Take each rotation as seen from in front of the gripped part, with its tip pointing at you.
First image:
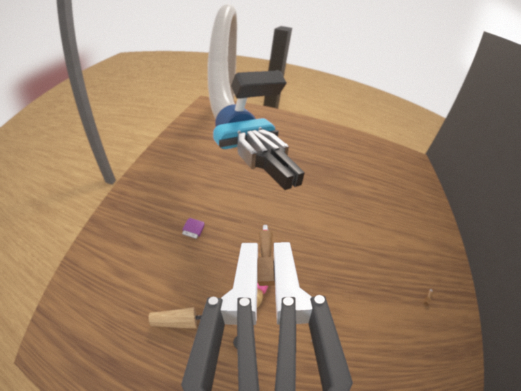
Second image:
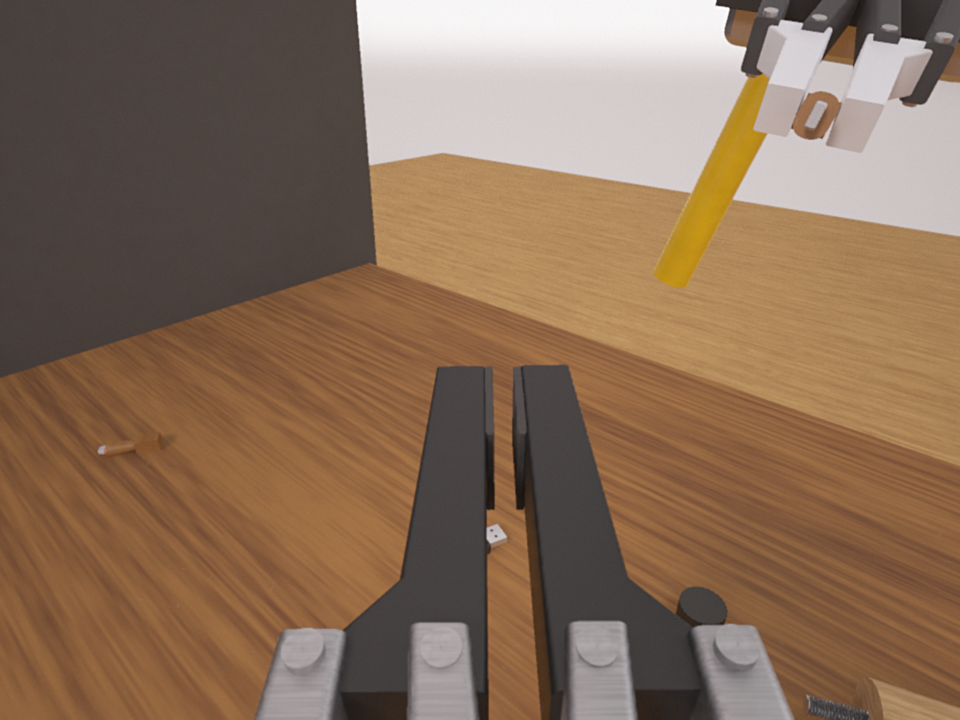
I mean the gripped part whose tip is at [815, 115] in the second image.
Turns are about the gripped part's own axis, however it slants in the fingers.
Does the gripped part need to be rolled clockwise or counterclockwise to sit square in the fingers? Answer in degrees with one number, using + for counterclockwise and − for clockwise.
6
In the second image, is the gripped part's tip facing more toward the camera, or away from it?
Toward
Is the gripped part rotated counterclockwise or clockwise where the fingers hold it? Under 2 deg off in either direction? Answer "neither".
Clockwise
